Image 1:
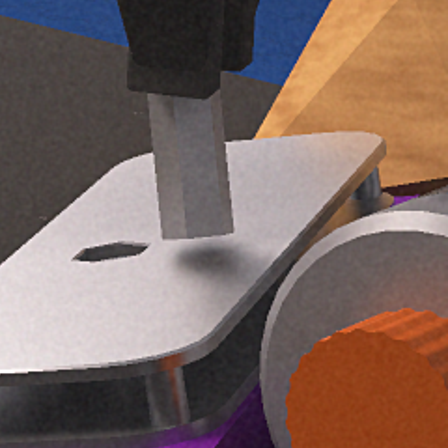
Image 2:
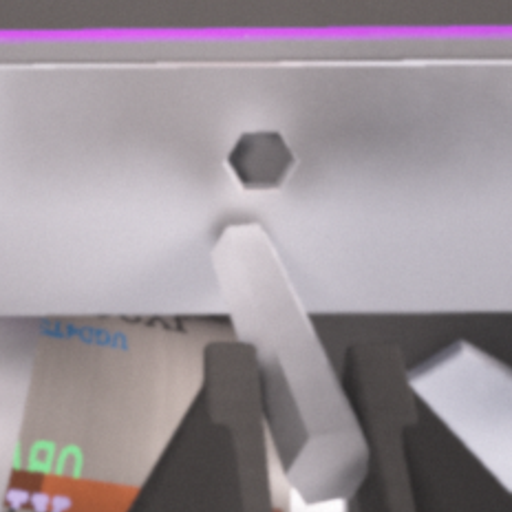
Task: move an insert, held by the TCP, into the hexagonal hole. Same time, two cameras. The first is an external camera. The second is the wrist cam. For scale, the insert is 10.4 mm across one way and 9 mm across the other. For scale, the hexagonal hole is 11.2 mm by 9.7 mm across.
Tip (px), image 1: (198, 236)
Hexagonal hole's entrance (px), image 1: (111, 251)
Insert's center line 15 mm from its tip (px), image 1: (187, 131)
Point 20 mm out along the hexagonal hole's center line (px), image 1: (88, 118)
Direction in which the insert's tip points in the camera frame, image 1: [0.10, 0.99, 0.00]
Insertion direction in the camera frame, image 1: [0.19, 0.97, 0.15]
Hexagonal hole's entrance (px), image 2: (261, 162)
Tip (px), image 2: (242, 250)
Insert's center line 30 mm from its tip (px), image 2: (310, 419)
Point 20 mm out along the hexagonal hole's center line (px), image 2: (278, 245)
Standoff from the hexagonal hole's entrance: 2.0 mm
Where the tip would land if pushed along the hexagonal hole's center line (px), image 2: (241, 242)
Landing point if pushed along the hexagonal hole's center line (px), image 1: (200, 249)
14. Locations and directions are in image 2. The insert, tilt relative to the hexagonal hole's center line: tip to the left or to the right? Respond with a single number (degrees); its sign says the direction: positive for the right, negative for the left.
-10
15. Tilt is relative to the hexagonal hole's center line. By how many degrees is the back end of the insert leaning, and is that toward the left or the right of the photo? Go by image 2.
10°, toward the right.
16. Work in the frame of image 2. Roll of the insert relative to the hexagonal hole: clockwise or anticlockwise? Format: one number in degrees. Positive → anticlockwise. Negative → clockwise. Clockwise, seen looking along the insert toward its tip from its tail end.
-1
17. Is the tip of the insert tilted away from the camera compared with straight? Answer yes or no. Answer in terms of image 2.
no
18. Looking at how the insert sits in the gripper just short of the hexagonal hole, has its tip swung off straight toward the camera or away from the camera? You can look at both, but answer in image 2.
Its tip has swung 2° toward the camera.
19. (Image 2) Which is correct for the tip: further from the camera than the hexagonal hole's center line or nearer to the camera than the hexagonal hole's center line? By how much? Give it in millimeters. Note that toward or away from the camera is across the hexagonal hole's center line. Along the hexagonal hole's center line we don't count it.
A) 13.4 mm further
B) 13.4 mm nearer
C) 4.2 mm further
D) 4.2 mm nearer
A
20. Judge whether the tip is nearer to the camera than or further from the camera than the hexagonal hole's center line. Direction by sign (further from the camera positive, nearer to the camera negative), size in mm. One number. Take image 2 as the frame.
13.4
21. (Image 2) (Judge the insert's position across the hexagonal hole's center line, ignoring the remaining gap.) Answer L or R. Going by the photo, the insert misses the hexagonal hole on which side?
L
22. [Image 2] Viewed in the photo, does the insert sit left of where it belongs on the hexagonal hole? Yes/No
Yes
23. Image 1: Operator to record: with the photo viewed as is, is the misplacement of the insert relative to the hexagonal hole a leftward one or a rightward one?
Rightward
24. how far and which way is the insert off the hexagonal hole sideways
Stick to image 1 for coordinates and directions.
12.5 mm right
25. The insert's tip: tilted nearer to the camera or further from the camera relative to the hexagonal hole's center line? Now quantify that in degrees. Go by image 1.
Nearer, 10°
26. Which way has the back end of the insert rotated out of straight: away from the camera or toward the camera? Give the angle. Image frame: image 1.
Away from the camera, 10°
